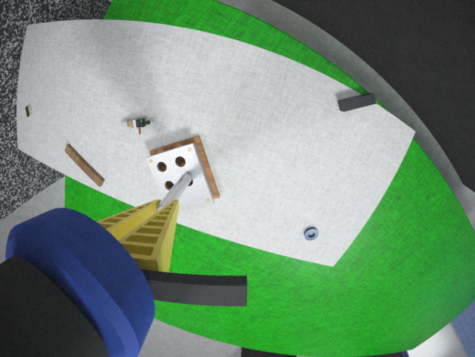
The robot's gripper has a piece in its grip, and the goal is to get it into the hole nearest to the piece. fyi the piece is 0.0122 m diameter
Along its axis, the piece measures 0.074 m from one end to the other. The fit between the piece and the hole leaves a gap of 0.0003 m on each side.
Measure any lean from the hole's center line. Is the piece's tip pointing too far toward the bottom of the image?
Yes
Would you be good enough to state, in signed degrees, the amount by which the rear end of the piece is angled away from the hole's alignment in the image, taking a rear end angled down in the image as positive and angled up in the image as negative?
-2°
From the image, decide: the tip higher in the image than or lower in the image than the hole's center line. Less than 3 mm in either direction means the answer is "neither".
higher
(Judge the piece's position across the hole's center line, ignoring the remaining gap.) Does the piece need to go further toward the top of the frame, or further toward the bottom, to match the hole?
Further toward the bottom
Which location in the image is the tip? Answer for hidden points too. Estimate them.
[186, 177]
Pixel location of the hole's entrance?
[187, 181]
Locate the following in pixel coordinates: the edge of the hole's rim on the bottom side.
[188, 186]
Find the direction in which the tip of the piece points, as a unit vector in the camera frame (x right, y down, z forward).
[0.07, -0.38, 0.92]
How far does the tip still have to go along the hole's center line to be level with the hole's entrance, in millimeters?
2.3 mm
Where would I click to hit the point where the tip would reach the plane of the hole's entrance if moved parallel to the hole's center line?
[187, 177]
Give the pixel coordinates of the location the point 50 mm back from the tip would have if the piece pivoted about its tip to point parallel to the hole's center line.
[171, 199]
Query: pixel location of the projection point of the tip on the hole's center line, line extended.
[187, 182]
